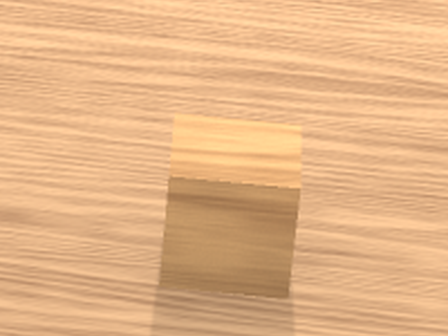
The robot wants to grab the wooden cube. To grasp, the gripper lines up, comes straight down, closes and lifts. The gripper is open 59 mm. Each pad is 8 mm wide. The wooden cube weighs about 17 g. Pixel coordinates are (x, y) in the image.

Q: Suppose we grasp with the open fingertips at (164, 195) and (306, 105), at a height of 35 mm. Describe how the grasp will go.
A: The fingers miss it, and close on air.
